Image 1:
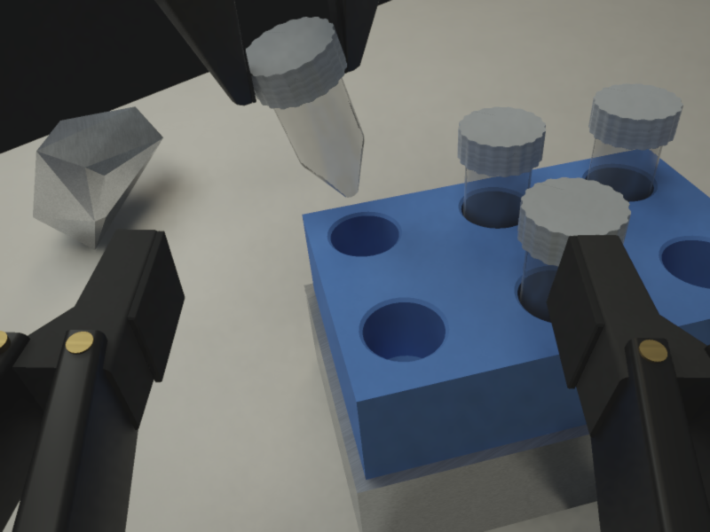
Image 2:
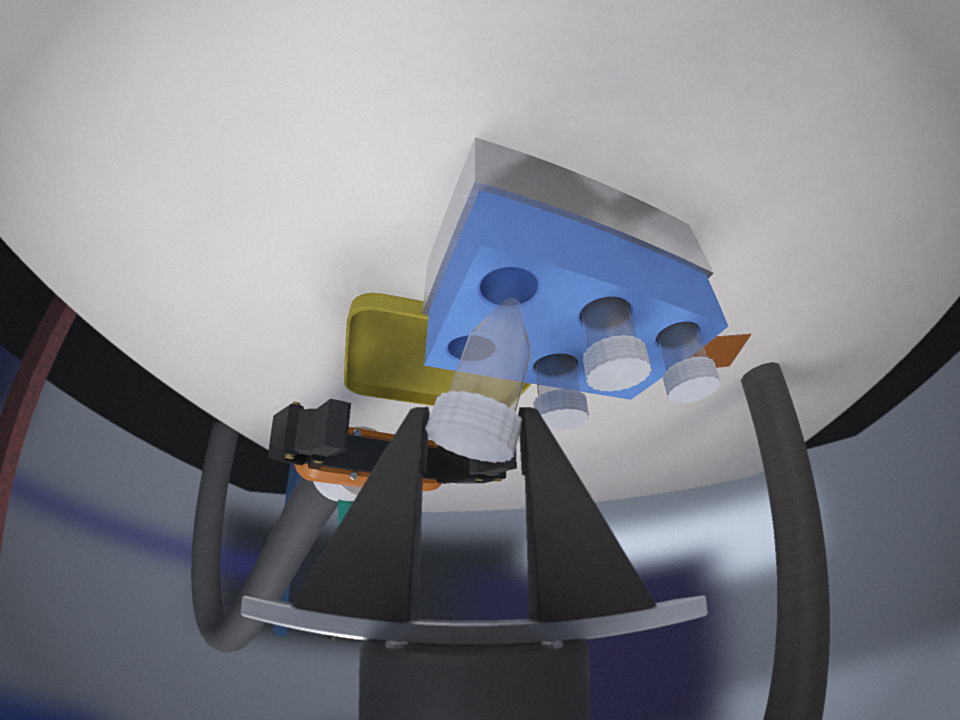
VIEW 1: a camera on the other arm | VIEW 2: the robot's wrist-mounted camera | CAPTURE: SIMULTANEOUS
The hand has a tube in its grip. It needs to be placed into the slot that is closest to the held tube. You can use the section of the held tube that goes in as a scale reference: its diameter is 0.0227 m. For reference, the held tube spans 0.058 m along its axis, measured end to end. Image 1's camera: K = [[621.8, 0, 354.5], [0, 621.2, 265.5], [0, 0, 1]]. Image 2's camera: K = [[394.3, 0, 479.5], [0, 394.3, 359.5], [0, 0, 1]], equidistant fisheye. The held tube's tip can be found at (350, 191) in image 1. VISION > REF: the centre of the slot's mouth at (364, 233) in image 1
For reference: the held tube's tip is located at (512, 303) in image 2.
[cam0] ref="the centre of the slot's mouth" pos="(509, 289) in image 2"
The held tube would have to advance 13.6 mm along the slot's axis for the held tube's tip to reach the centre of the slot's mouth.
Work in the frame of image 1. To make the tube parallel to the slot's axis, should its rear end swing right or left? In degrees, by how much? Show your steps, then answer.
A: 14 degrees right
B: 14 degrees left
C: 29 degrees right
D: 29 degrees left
Tip at (350, 191)
50 mm back along its center line: (297, 69)
If it were straight, that would be at (336, 49)
The difference has a component of 40.3 px left
At about 3.41 px/mm, that's 40.3 / 3.41 = 11.8 mm
Its rear end leans asin(11.8 / 50) = 14° that way, so its tip points right
=> A
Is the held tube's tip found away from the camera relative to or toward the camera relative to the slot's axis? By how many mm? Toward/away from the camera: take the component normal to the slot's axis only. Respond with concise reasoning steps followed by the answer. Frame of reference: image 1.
Image 1: tip at (350, 191), slot at (364, 233)
Image 2: tip at (512, 303), slot at (509, 289)
Let g be the gap along the axis, d the offset away from image 1's camera, and s the offset to the right in image 1
s ≈ -3.5 mm
In image 1 it looks 14.8 mm out along the axis: 0.8 g + 0.6 d + 0.01 s = 14.8
In image 2 it looks 5.2 mm out along the axis: 0.74 g - 0.54 d + 0.39 s = 5.2
Solving: g = 13.6 mm, d = 6.5 mm
=> 6.5 mm away
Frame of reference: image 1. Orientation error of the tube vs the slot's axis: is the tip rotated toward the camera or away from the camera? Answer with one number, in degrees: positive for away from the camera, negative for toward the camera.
9
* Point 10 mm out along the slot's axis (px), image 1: (362, 209)
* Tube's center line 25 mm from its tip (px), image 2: (496, 357)
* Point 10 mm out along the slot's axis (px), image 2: (510, 308)
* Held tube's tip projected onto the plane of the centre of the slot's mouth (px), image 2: (510, 277)
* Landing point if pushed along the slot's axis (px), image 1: (353, 223)
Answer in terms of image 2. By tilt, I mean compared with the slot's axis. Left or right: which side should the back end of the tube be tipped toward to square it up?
Right
